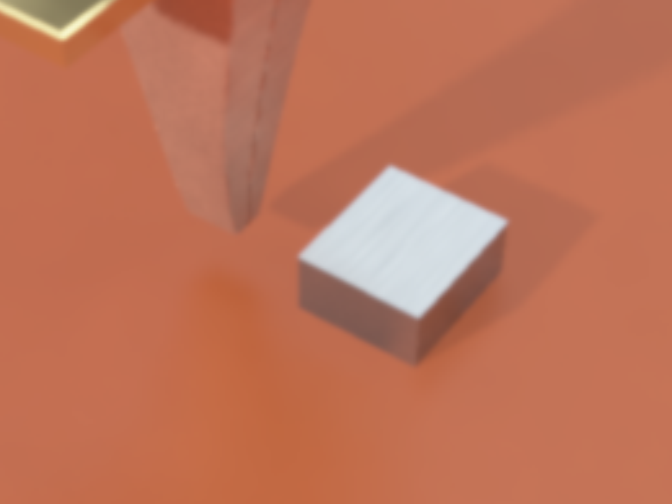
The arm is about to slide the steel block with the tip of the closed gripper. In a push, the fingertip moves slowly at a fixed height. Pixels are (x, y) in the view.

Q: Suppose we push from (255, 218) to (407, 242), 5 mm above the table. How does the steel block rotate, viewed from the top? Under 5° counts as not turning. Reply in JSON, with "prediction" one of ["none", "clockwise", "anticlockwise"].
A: {"prediction": "clockwise"}
